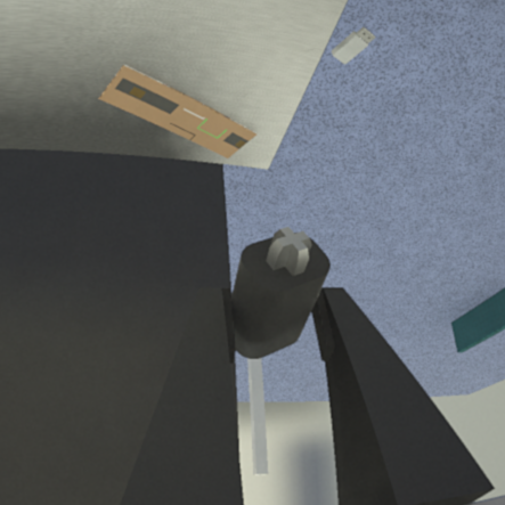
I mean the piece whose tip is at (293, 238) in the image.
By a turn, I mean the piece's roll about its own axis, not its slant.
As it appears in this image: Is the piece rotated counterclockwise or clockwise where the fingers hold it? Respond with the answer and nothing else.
counterclockwise
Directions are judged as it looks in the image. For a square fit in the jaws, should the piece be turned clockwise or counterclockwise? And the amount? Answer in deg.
clockwise, 26°
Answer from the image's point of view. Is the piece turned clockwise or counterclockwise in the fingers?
counterclockwise
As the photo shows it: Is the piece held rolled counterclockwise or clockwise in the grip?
counterclockwise
